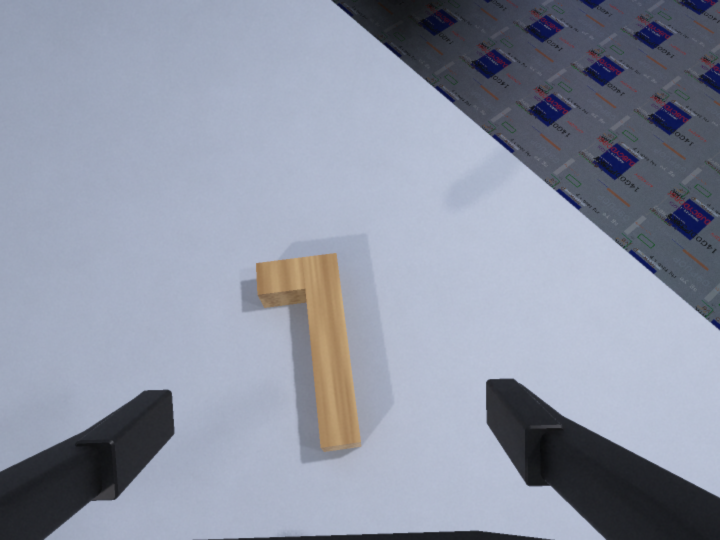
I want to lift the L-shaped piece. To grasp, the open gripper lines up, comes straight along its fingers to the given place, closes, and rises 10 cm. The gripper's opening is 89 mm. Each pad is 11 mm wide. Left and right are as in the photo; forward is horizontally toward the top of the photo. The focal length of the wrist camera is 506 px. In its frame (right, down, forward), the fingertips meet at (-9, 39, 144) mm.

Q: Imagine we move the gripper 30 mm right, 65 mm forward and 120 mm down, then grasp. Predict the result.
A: A finger hits the L-shaped piece on the way in.
